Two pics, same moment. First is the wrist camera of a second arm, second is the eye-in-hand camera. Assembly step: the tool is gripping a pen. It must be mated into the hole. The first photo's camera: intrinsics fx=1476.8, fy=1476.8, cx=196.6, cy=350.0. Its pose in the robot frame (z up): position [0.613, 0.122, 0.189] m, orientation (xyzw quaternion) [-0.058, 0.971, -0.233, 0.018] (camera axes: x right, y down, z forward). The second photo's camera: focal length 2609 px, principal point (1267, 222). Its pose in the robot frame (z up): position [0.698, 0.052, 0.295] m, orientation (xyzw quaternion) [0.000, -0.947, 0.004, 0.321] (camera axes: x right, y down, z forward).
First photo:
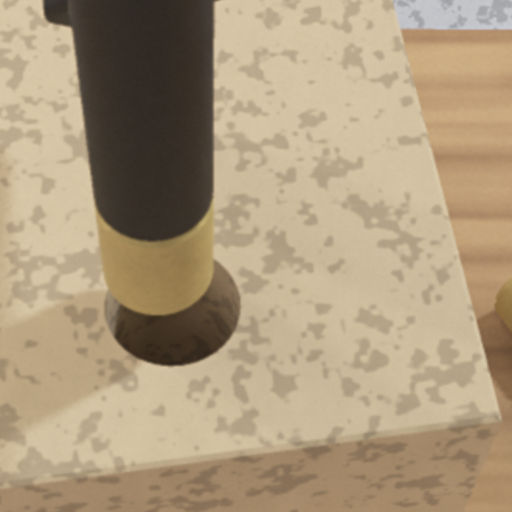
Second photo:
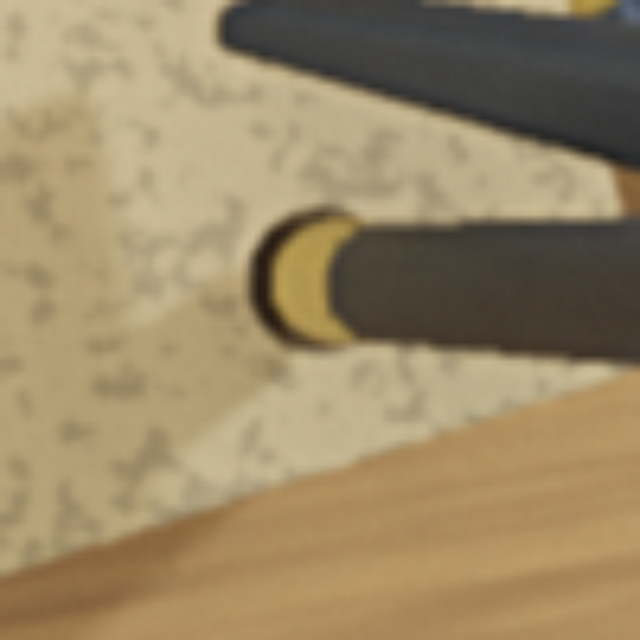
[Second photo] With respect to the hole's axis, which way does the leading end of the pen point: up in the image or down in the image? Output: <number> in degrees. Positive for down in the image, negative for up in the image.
0.0
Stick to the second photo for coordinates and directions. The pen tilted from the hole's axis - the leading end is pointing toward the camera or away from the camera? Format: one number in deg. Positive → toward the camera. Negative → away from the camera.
0.0
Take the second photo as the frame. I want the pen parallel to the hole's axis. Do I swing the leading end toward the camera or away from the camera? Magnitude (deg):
0.0 degrees
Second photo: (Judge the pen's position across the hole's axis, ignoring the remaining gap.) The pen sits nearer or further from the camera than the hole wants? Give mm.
Nearer, 1.2 mm.
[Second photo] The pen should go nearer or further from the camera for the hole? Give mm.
Further, 1.2 mm.
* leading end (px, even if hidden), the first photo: (158, 271)
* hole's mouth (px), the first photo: (172, 305)
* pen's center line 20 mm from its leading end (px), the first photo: (150, 145)
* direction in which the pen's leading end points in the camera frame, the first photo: [0.01, 0.45, 0.89]
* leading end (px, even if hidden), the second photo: (331, 281)
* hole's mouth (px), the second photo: (322, 280)
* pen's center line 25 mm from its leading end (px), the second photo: (436, 285)
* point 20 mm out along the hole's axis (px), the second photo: (401, 283)
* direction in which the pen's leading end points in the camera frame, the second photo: [-0.61, 0.01, 0.79]
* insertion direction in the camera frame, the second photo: [-0.61, 0.01, 0.79]
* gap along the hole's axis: 6.2 mm
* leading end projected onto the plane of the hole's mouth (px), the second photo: (308, 280)
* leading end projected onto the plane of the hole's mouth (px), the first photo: (160, 304)
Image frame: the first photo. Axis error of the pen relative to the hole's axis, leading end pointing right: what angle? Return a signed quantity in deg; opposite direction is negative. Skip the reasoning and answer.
0.0
